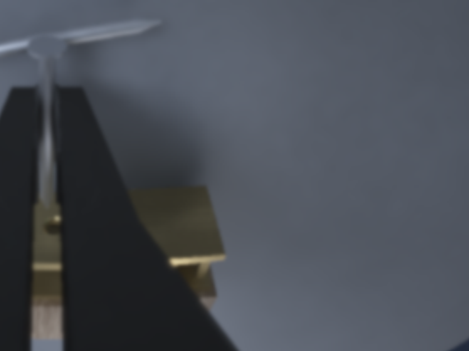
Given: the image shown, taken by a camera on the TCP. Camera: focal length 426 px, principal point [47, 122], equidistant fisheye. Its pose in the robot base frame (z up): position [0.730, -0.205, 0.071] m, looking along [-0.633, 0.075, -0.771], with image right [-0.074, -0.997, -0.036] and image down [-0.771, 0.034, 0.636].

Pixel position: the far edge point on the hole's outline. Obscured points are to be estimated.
[53, 218]
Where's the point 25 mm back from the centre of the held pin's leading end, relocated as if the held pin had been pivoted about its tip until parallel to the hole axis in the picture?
[39, 148]
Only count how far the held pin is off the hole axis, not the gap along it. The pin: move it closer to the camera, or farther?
Closer
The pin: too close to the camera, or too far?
Too far
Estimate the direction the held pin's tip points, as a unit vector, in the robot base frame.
[-1.00, 0.07, -0.02]
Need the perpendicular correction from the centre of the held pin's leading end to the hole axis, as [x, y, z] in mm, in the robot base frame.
[0.0, -2.1, 5.0]
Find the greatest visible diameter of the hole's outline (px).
19
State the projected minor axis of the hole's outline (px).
15
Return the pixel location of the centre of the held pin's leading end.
[47, 208]
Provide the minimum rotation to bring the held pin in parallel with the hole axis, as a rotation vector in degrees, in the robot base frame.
[0, 1, 4]
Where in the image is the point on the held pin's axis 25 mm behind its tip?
[47, 149]
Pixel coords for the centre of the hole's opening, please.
[54, 225]
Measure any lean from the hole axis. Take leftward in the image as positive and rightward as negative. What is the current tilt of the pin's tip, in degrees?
4°
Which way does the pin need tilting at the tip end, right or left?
Right
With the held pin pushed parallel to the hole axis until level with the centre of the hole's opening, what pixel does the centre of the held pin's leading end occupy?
[47, 212]
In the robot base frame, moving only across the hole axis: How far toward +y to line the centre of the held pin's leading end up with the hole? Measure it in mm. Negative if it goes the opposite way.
-2.1
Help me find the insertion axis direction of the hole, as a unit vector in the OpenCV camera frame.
[0.07, 0.77, 0.63]
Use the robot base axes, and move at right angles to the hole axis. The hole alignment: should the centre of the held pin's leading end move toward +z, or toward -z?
+z
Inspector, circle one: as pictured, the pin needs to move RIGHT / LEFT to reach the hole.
Right
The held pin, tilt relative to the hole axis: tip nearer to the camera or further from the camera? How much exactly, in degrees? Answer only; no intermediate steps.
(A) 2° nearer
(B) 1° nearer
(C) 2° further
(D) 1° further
C
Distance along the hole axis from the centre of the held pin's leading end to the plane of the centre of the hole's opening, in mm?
1.9 mm
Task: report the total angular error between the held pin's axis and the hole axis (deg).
4
